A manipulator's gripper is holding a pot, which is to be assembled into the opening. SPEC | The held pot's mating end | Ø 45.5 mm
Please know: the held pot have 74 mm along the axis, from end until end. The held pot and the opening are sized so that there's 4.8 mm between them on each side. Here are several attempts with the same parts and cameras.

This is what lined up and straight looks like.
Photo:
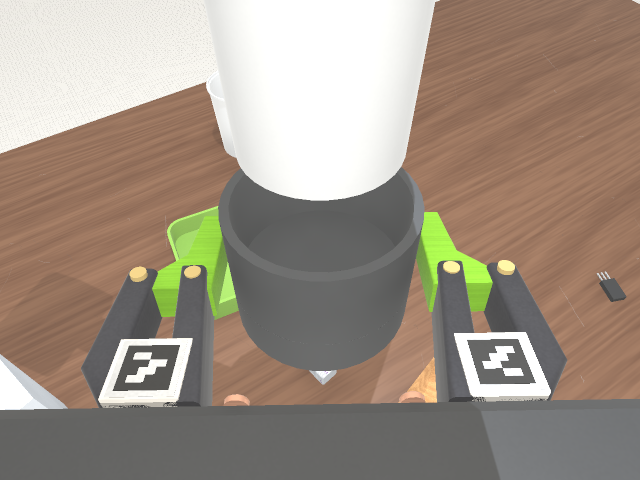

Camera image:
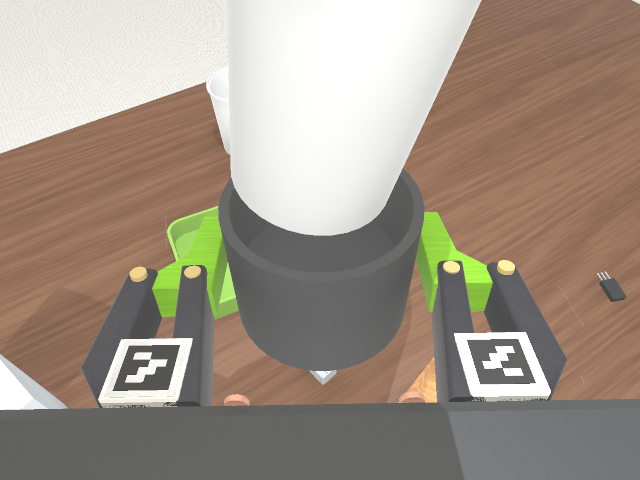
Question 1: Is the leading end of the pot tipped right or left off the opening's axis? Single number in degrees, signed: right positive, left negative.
-10
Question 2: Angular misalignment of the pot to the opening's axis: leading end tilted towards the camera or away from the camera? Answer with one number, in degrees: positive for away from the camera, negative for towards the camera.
6
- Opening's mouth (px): (321,201)
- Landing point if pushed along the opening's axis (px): (312,200)

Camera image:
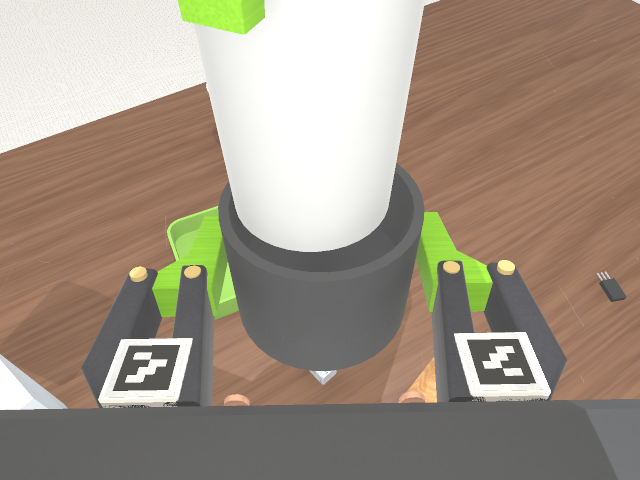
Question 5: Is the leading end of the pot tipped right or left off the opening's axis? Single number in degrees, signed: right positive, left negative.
0
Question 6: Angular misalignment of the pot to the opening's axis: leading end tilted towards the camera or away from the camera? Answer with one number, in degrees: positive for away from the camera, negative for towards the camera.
0
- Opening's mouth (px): (321,201)
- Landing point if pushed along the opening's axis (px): (312,200)

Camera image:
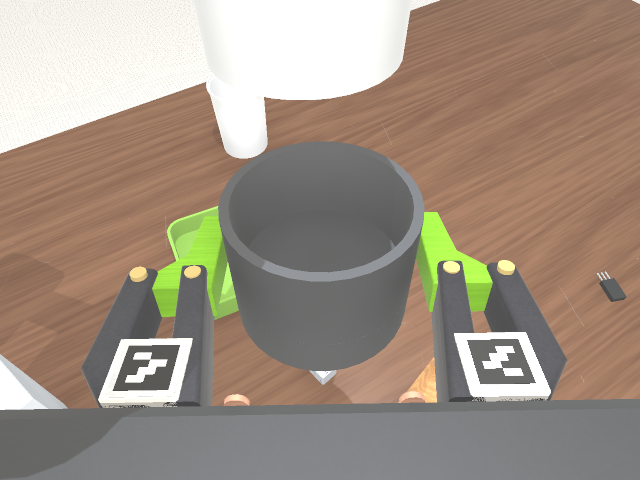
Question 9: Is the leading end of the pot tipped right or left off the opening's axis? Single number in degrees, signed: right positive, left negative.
0
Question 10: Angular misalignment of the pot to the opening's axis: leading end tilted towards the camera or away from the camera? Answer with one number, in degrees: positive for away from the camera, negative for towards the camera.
0
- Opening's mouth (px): (321,201)
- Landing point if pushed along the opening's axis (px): (309,197)

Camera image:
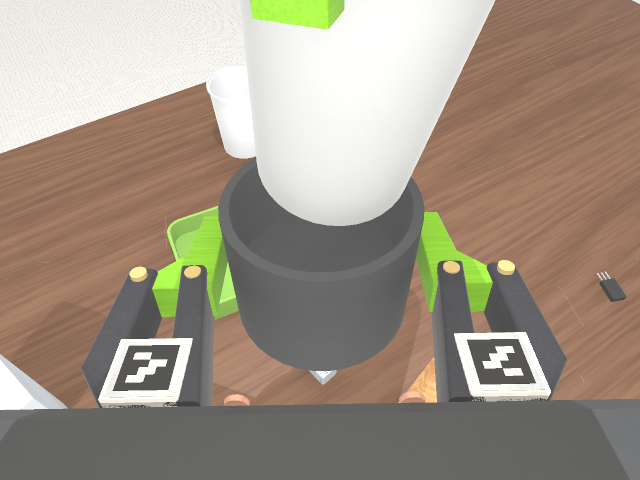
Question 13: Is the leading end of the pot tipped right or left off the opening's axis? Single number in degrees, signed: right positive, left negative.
-5
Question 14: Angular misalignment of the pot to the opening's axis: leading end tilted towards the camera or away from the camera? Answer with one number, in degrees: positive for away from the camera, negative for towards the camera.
15
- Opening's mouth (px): (321,201)
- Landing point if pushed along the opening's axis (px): (333,182)

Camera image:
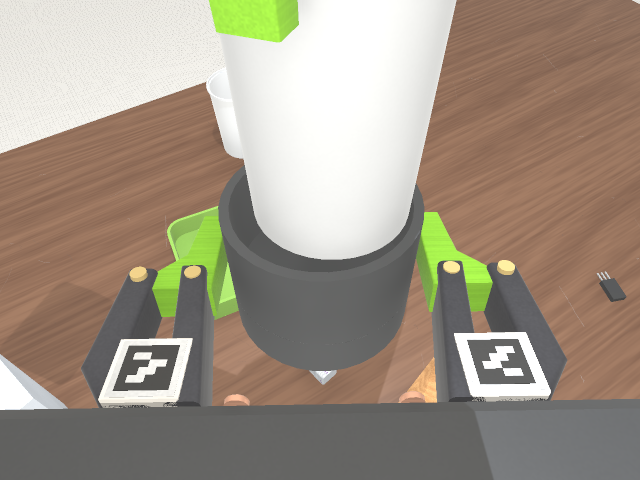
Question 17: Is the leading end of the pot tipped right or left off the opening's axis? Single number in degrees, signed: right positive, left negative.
0
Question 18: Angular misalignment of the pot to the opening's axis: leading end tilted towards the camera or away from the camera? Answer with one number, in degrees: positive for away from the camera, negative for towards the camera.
0
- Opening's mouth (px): (321,201)
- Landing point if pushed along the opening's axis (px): (331,205)

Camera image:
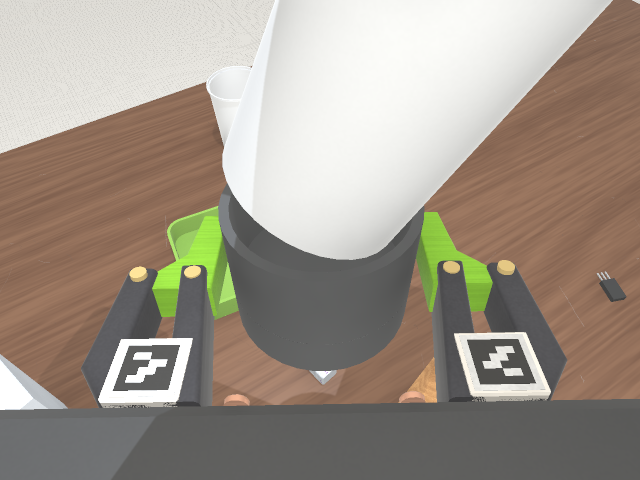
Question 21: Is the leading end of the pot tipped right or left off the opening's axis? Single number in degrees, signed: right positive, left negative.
-26
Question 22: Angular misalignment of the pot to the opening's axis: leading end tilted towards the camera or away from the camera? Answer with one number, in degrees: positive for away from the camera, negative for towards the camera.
0
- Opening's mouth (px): (321,201)
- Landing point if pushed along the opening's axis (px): (315,245)
